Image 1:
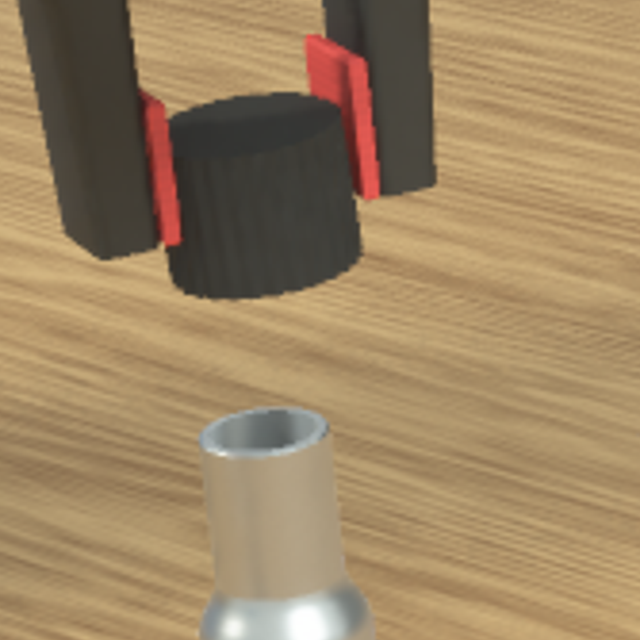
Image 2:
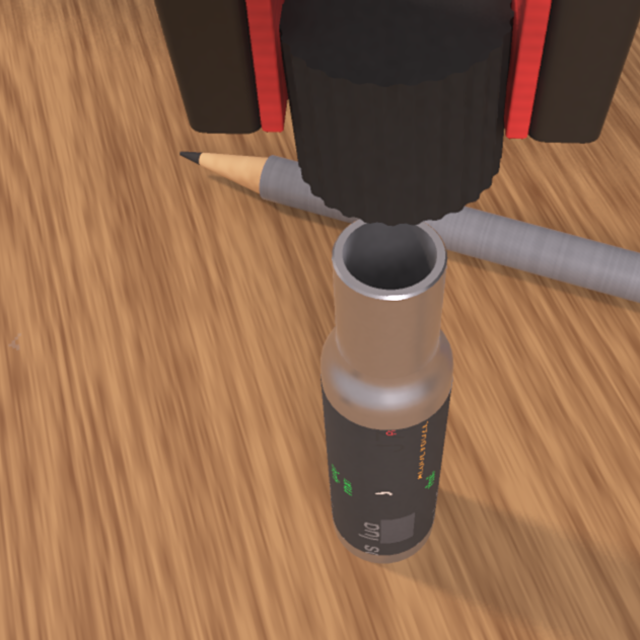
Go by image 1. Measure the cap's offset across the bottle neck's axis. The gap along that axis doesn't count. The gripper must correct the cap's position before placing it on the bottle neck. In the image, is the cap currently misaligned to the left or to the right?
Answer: To the right
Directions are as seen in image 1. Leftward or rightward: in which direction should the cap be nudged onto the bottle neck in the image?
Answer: Leftward
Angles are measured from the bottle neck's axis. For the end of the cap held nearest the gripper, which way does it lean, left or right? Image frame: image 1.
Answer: left
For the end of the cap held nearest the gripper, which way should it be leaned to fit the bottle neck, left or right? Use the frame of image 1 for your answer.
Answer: right
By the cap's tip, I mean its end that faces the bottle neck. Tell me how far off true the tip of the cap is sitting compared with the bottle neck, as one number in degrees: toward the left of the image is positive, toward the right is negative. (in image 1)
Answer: -3°
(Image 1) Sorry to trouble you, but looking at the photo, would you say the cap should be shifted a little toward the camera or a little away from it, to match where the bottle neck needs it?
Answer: away
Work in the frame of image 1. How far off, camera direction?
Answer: 4.4 mm too close to the camera.
